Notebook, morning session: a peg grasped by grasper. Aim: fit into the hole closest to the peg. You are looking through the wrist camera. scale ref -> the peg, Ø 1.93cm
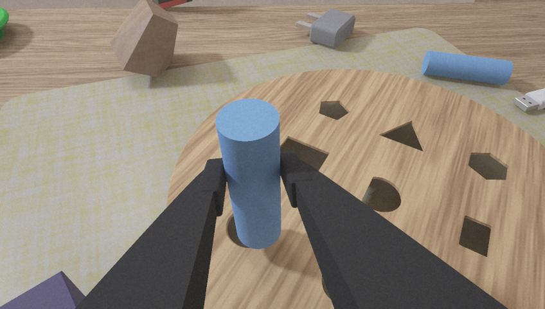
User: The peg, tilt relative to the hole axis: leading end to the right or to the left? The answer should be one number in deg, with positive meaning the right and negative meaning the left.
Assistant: 4

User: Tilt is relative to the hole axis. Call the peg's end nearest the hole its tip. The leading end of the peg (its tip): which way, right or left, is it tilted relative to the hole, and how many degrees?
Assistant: Right, 4°

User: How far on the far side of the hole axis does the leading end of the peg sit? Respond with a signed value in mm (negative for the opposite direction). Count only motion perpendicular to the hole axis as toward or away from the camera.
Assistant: -7

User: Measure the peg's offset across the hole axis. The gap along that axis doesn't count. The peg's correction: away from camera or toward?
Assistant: Away from the camera.

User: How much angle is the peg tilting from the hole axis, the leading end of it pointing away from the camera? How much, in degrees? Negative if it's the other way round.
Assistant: 0

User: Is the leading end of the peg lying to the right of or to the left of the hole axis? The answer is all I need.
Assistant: Right

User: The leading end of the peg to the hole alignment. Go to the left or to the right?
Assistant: Left
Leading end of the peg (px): (259, 228)
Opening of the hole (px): (249, 226)
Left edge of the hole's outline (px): (227, 227)
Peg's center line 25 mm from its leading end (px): (255, 194)
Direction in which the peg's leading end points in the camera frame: [0.04, 0.68, 0.73]
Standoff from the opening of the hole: 10 mm
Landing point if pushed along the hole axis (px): (258, 240)
